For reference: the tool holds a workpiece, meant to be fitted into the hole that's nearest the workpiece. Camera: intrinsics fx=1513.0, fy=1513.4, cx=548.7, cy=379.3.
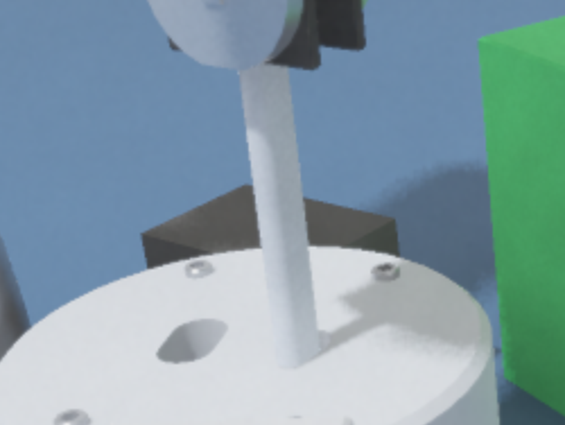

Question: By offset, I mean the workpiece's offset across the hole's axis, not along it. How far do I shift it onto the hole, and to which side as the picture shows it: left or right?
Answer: 2 mm to the right
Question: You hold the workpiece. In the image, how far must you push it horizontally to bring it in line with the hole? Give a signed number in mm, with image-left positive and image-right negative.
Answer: -2 mm
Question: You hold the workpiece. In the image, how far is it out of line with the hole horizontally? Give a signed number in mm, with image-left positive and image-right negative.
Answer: +2 mm
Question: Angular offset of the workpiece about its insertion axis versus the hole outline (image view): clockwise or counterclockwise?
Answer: clockwise
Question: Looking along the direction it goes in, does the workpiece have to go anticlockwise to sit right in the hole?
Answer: Yes
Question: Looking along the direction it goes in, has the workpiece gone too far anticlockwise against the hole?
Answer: No
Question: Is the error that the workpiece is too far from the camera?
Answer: No
